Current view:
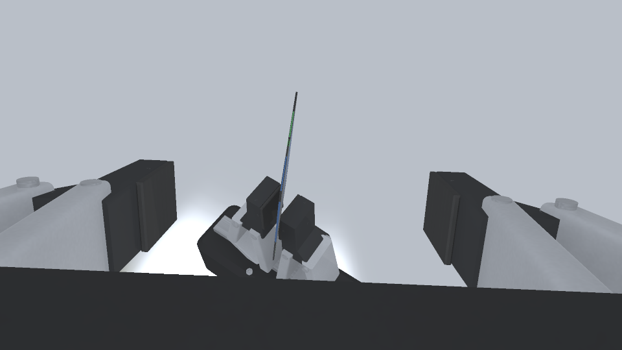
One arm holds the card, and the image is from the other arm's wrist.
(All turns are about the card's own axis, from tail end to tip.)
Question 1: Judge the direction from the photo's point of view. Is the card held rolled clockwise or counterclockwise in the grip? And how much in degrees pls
28° counterclockwise

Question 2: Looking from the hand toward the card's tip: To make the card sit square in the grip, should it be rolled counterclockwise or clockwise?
Counterclockwise
